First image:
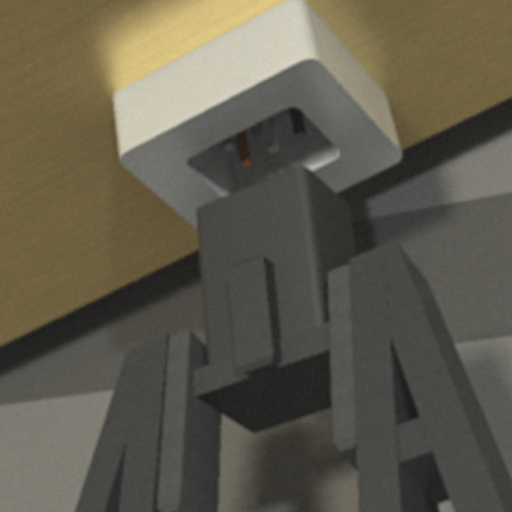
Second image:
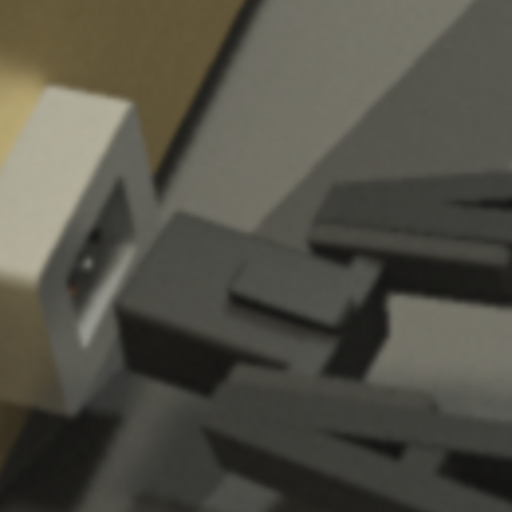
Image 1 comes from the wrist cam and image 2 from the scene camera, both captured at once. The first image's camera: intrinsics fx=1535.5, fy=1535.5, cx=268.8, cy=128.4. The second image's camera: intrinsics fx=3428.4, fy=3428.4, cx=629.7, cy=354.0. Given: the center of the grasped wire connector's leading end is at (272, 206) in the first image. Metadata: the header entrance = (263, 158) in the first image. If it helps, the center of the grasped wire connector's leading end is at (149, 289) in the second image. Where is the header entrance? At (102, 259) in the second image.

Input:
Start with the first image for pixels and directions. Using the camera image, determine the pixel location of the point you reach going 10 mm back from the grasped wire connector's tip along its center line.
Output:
(285, 322)
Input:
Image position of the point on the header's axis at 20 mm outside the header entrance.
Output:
(307, 380)
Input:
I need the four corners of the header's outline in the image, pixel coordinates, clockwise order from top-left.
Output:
(182, 161), (294, 103), (343, 155), (235, 209)
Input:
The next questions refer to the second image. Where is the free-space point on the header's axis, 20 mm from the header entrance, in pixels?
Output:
(374, 318)
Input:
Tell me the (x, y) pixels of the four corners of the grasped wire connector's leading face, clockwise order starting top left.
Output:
(176, 204), (187, 273), (123, 373), (110, 306)
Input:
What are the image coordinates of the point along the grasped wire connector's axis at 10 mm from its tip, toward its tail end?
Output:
(279, 333)
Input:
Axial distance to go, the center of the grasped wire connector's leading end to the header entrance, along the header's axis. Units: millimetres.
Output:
3.6 mm
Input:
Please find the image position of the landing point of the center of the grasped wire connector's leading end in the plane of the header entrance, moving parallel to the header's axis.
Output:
(102, 279)
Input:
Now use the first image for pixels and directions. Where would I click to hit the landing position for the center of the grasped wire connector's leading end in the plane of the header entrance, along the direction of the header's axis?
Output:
(265, 170)
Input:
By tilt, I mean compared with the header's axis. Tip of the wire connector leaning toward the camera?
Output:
Yes
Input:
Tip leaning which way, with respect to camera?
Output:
Toward the camera.
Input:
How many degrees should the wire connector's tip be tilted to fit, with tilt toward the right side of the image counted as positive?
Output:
-4°
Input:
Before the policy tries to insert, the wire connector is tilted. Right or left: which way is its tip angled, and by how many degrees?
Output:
Right, 4 degrees
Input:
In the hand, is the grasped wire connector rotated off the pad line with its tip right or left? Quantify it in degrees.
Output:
2° right
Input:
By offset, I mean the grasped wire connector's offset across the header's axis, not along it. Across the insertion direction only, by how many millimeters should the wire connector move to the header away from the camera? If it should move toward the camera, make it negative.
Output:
-1.5 mm
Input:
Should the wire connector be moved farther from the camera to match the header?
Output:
No
